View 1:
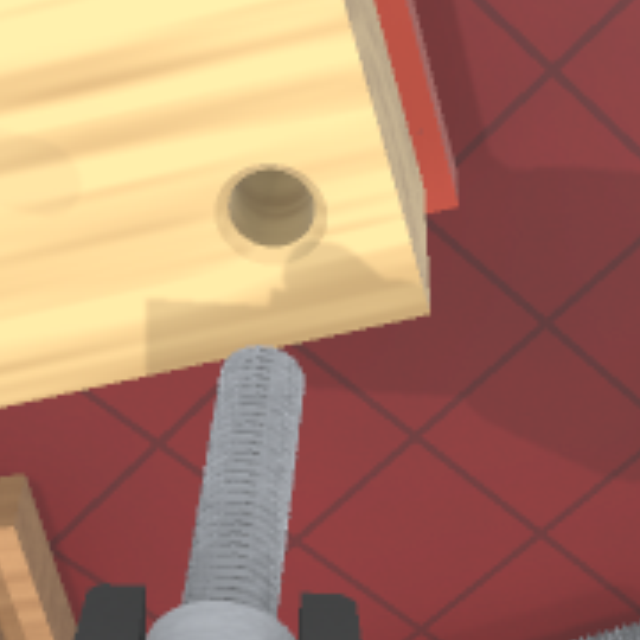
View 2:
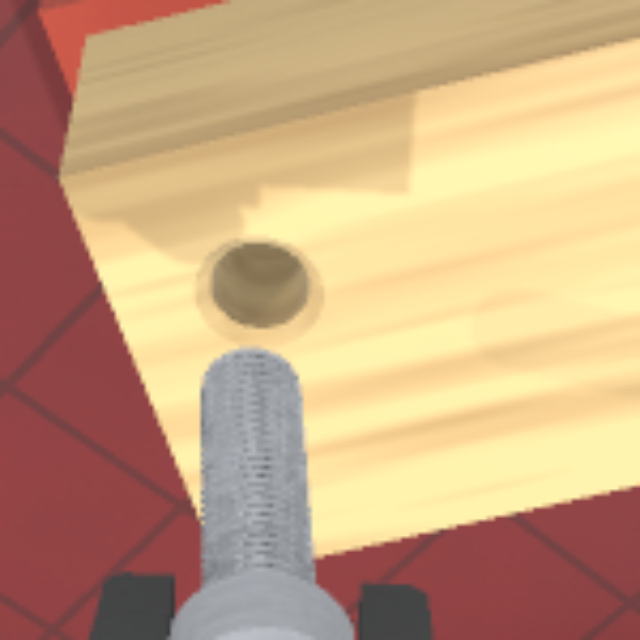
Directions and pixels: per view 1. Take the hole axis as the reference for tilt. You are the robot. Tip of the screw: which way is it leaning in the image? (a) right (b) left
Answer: a
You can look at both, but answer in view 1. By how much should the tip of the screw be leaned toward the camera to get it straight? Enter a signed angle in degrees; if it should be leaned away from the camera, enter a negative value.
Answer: -5°
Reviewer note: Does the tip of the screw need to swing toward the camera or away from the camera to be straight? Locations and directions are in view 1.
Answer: The tip needs to swing 5° away from the camera.
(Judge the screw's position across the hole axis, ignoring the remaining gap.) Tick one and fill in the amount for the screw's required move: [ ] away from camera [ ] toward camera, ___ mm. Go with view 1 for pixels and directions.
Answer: Toward camera, 4 mm
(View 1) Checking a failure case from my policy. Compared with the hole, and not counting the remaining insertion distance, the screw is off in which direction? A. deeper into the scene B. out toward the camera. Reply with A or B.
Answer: A
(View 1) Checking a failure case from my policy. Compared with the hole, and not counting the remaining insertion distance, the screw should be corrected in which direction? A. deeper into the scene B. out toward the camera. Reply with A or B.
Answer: B
